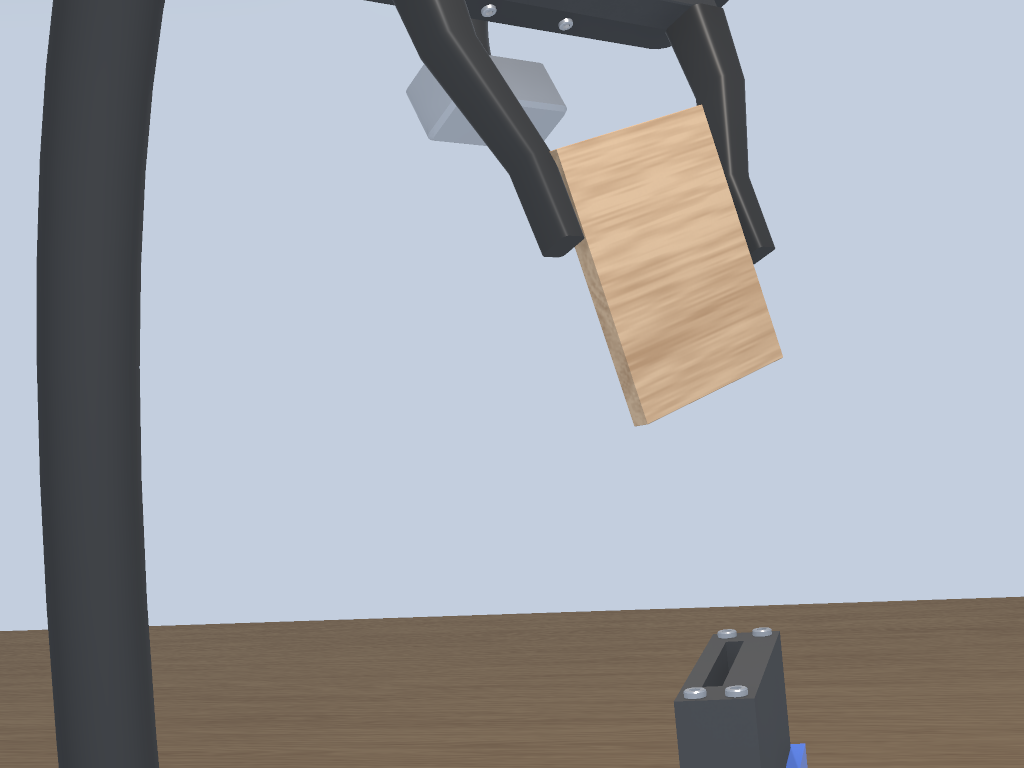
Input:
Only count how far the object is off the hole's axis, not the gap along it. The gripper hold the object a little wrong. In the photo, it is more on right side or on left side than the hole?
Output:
Right side

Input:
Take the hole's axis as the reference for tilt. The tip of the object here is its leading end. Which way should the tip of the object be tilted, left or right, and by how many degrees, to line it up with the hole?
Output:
Left, 13 degrees

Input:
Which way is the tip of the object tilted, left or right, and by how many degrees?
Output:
Right, 13 degrees

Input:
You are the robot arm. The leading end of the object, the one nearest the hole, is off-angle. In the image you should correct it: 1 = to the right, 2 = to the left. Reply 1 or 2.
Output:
2

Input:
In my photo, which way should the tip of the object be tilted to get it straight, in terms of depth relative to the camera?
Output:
Toward the camera

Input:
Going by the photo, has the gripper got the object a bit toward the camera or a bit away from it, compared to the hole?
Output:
A bit toward the camera, 6.6 mm.
